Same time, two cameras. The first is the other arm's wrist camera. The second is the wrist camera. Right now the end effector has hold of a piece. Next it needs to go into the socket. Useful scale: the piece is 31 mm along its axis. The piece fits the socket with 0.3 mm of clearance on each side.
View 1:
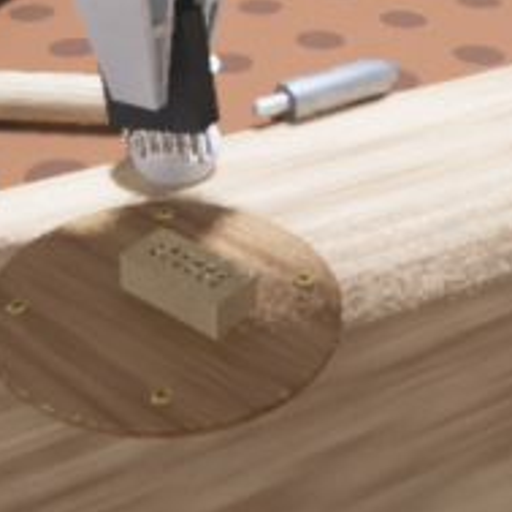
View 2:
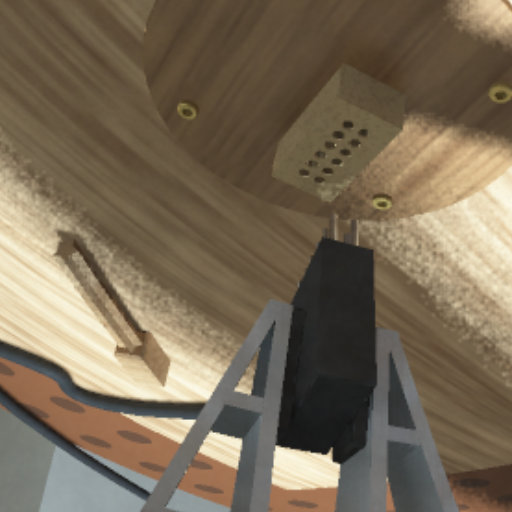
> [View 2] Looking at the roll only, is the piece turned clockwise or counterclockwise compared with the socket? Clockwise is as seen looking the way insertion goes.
Counterclockwise

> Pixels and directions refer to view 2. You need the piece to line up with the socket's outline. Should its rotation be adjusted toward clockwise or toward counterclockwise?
It should be adjusted toward clockwise.

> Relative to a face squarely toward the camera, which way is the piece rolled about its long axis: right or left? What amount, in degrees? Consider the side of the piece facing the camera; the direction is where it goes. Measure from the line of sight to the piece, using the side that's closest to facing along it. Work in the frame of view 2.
Right, 16 deg

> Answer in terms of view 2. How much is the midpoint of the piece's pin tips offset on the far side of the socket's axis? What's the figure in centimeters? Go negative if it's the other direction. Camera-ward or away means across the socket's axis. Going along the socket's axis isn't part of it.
-0.4

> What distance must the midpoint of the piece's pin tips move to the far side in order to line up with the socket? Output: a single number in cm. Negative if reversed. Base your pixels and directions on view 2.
0.4

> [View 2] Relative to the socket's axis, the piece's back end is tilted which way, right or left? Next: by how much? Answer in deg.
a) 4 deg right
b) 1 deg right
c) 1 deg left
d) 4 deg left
a

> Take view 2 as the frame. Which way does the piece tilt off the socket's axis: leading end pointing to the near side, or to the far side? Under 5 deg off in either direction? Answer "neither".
Far side

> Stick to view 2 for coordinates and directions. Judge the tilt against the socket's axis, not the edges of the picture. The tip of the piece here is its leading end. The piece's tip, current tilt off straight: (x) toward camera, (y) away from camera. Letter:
y

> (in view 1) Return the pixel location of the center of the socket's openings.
(187, 263)

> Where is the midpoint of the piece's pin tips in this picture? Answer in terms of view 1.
(169, 155)

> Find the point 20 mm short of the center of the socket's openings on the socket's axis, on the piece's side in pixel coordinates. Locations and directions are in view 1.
(186, 183)

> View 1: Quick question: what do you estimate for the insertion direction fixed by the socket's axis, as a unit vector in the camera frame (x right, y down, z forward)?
[-0.01, 0.89, 0.46]

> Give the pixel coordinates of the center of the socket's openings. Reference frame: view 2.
(333, 154)

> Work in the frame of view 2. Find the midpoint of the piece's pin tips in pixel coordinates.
(327, 253)

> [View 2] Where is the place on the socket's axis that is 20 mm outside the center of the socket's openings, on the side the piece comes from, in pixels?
(318, 240)

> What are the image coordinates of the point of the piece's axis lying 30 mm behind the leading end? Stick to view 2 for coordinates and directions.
(322, 412)

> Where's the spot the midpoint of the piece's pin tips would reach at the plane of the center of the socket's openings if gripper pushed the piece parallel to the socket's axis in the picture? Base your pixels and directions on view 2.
(344, 141)

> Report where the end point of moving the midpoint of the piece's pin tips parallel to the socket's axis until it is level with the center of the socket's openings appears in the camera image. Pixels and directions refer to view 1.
(172, 255)
